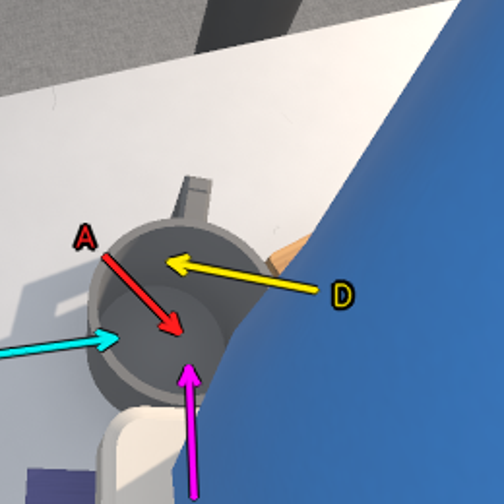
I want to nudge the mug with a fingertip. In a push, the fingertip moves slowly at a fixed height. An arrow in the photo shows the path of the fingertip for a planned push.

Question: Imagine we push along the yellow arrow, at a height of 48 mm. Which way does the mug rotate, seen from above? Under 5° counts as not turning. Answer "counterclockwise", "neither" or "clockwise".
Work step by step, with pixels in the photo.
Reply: The push goes from [315, 290] to [170, 262].
In the photo, it goes mostly left.
The center of mass is at [169, 320]. Projected to the push's height, it's at [174, 311].
The push's line passes above the center of mass.
Pushing left, above the center of mass, turns it counterclockwise.
Answer: counterclockwise
